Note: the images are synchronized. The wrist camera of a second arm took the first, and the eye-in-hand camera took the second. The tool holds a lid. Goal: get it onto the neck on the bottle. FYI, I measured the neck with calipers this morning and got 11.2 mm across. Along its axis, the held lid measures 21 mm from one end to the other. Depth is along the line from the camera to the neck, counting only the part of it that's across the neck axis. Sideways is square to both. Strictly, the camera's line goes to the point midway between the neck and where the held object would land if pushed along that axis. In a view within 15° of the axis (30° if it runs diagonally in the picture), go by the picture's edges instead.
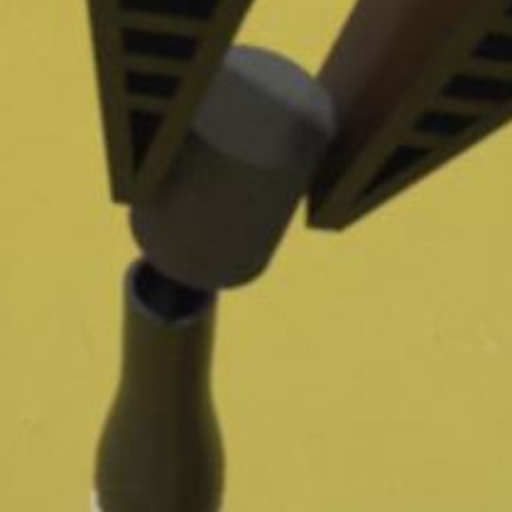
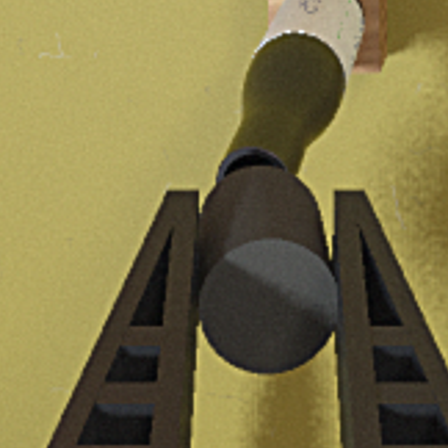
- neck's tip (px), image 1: (171, 283)
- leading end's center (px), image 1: (200, 229)
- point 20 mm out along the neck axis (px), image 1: (178, 169)
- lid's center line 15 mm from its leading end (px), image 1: (240, 141)
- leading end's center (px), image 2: (259, 224)
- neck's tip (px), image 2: (253, 184)
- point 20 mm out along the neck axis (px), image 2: (225, 250)
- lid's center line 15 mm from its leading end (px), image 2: (266, 281)
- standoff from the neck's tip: 10.7 mm
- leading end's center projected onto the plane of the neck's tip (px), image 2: (272, 190)
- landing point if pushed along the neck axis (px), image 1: (196, 289)
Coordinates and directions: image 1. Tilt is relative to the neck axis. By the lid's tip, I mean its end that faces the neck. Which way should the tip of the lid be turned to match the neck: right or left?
Right
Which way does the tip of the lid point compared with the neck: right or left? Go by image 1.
Left
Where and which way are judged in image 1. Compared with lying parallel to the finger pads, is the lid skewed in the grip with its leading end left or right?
left
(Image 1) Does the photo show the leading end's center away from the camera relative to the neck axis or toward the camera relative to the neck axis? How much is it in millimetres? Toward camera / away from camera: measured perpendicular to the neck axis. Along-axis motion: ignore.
0.4 mm toward
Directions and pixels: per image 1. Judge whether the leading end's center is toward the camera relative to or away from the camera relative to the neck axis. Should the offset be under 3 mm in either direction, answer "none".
none
